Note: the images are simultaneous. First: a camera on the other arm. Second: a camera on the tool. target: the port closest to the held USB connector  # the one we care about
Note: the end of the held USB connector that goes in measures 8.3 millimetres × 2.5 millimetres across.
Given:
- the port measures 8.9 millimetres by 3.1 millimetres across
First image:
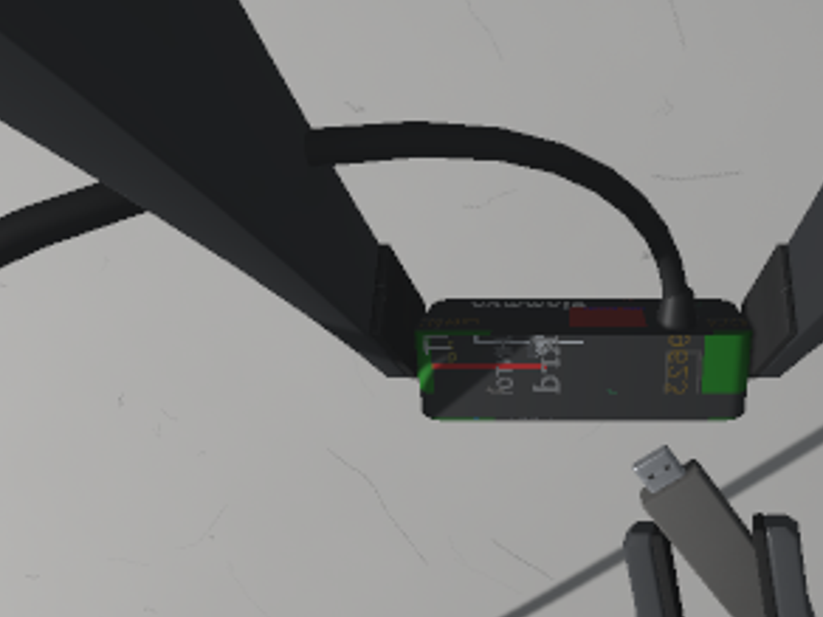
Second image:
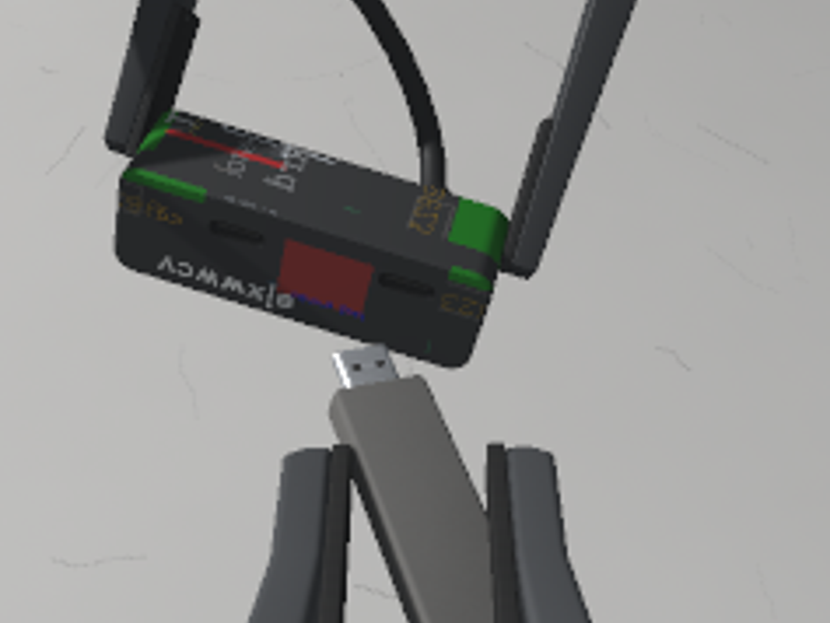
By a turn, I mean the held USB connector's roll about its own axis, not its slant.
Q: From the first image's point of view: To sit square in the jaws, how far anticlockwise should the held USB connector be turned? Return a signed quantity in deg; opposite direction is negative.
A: -14

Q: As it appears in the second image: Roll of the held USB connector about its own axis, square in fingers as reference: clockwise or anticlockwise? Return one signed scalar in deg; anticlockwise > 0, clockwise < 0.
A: -14
